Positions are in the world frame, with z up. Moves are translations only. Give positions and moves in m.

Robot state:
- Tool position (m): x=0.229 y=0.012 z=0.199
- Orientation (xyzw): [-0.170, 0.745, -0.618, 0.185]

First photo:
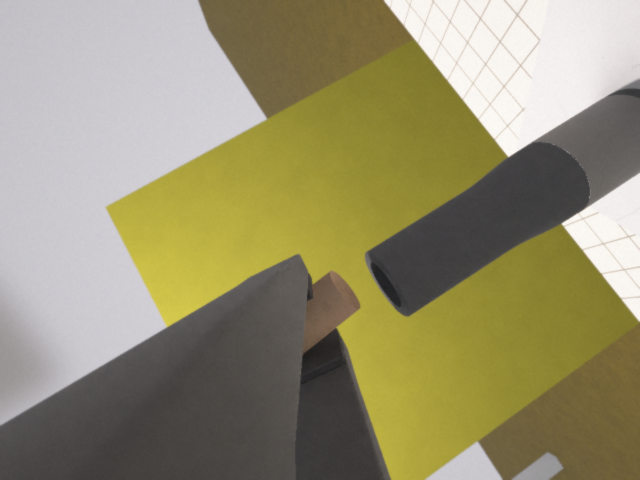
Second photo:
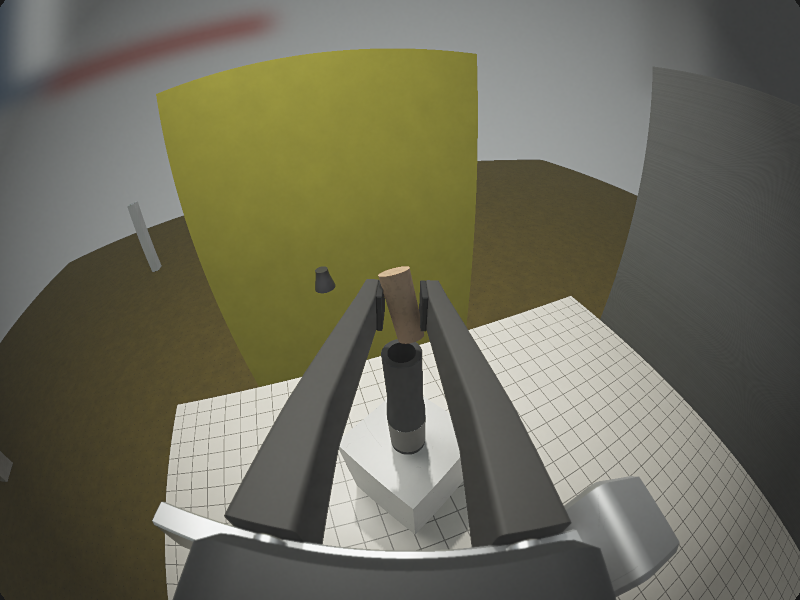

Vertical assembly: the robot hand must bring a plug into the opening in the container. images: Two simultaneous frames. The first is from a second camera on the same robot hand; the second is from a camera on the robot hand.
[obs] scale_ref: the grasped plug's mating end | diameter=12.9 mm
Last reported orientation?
[-0.170, 0.745, -0.618, 0.185]
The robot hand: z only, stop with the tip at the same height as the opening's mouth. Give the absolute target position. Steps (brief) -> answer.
Now at x=0.229 y=0.012 z=0.199
Move by x=0.000 y=0.000 z=-0.010
x: 0.229 + 0.000 = 0.229
y: 0.012 + 0.000 = 0.012
z: 0.199 - 0.010 = 0.189
Final answer: x=0.229 y=0.012 z=0.189
